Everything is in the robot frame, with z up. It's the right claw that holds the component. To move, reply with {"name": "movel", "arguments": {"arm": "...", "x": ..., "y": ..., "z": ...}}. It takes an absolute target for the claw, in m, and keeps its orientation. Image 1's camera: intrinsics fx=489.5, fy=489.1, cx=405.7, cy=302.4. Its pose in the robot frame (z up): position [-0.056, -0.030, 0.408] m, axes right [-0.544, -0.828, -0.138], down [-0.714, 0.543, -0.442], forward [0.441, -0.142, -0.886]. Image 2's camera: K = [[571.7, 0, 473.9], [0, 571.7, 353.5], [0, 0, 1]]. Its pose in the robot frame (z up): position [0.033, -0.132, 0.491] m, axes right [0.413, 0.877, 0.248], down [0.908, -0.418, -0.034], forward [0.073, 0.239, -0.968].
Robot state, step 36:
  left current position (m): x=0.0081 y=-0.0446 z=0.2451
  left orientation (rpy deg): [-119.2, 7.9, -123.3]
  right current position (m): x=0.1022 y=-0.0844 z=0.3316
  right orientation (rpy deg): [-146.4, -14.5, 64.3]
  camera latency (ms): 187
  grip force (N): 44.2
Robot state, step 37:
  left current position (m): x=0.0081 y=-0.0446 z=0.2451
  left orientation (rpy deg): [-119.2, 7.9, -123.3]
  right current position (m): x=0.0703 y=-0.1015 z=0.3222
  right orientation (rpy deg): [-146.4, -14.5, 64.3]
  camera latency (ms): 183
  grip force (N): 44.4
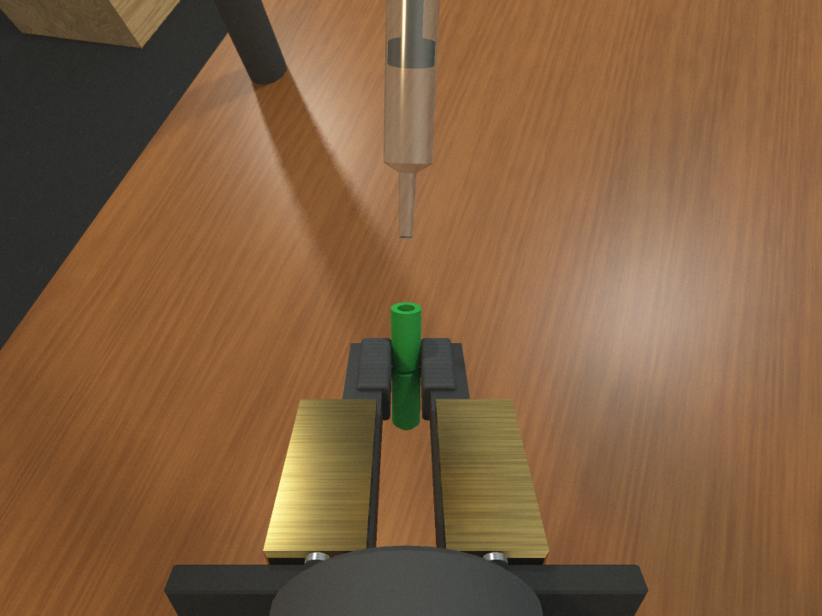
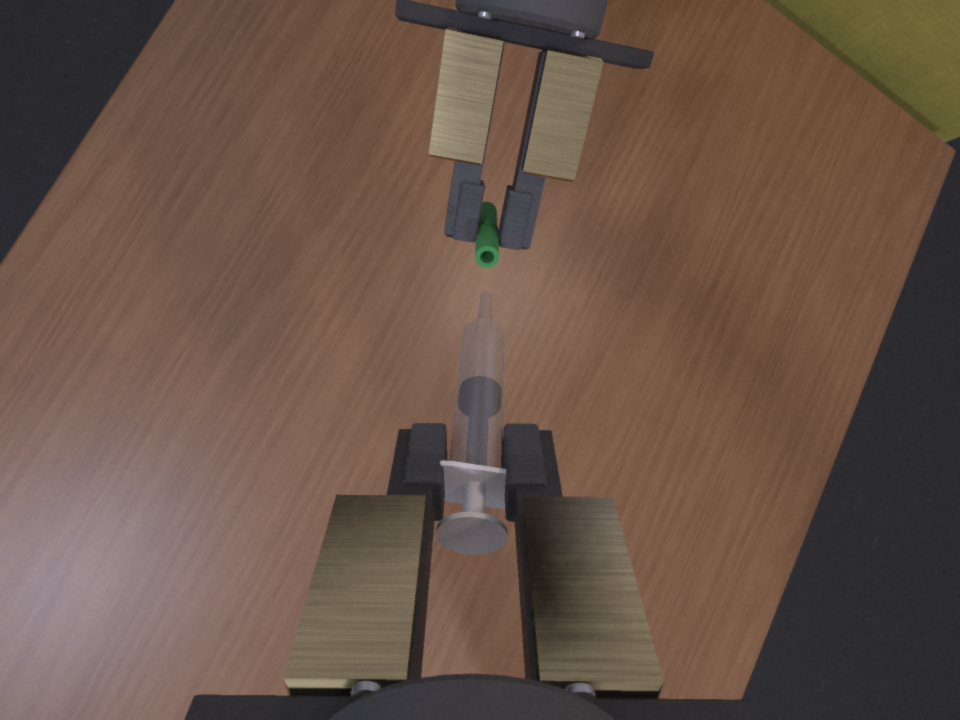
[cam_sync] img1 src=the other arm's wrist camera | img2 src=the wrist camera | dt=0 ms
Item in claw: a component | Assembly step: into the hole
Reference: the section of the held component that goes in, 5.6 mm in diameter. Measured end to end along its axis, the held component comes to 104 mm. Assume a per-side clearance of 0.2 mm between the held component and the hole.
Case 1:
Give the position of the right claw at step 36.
x=0.1022 y=-0.0844 z=0.3316
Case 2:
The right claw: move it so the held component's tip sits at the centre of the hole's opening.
{"name": "movel", "arguments": {"arm": "right", "x": 0.0553, "y": -0.0895, "z": 0.3081}}
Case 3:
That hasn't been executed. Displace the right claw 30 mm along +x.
{"name": "movel", "arguments": {"arm": "right", "x": 0.1003, "y": -0.1015, "z": 0.3222}}
